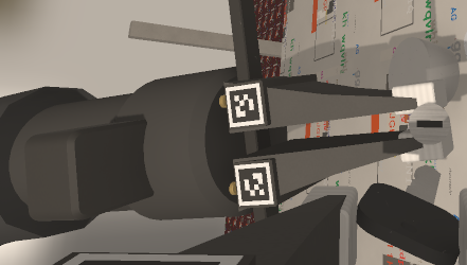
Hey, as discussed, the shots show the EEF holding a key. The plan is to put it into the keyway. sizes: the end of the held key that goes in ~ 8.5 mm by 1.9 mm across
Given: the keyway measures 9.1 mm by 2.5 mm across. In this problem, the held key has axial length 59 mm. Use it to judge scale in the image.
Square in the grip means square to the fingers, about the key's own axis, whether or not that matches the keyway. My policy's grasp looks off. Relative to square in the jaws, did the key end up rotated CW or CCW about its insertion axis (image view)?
CW

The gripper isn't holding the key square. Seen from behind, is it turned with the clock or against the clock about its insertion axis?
It's turned with the clock.

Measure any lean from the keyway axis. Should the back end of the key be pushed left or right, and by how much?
Right, 5°

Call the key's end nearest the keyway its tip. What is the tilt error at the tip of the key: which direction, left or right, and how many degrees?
Right, 5°

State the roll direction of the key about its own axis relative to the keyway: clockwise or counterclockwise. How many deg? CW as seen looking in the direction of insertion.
clockwise, 22°

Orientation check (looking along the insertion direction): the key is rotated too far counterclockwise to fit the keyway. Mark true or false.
False

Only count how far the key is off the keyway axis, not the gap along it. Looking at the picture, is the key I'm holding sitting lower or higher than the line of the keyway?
lower

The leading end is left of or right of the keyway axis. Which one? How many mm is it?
left, 0.4 mm
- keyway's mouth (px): (429, 124)
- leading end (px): (428, 168)
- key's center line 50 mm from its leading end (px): (408, 226)
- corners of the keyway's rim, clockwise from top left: (416, 120), (442, 120), (442, 127), (416, 127)
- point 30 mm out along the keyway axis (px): (429, 141)

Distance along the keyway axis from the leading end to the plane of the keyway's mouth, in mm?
Unclear when looking along the axis: about 4 to 22 mm. A side view would settle it.
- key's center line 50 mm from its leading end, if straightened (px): (428, 226)
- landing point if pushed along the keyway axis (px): (428, 163)
